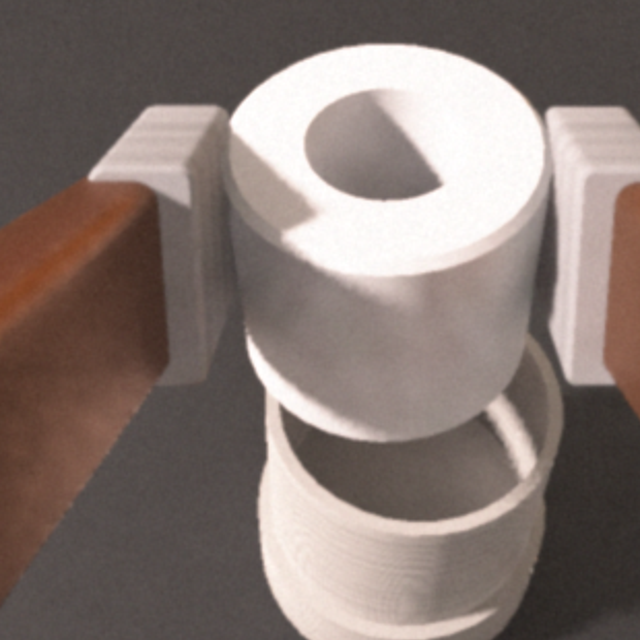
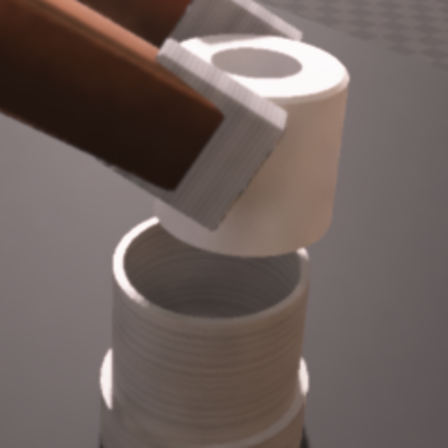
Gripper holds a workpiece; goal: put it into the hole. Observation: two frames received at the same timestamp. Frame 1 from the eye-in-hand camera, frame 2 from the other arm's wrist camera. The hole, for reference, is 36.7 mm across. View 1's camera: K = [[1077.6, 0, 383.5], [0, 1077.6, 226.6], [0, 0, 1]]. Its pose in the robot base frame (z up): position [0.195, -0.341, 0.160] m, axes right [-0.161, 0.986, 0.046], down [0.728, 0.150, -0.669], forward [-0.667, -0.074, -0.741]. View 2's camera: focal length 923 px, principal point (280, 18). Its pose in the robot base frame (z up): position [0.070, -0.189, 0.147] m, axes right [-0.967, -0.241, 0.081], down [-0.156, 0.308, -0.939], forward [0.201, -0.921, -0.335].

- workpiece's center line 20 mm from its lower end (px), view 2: (251, 118)
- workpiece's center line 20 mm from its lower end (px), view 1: (386, 216)
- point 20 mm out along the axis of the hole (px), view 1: (425, 306)
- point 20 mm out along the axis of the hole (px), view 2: (218, 174)
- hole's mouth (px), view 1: (414, 397)
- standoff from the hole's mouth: 10.4 mm
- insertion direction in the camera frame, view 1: [-0.05, 0.67, 0.74]

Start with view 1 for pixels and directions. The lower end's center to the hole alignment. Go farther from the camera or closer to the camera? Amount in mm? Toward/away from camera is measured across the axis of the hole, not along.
4.5 mm closer

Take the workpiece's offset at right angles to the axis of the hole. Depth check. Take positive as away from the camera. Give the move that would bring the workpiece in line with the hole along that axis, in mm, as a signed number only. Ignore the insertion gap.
-4.5
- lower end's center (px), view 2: (242, 208)
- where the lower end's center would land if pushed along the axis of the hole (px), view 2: (239, 251)

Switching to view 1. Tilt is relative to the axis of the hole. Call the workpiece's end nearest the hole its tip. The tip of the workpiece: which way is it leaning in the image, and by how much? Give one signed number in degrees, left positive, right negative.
-3°

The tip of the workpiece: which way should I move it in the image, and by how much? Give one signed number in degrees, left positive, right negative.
3°
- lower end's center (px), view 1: (386, 320)

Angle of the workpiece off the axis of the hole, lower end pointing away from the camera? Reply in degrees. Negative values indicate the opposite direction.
0
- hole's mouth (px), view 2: (213, 260)
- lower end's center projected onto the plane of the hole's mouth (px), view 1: (382, 366)

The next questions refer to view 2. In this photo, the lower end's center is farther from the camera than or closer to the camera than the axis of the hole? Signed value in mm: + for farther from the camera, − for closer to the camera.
3.9
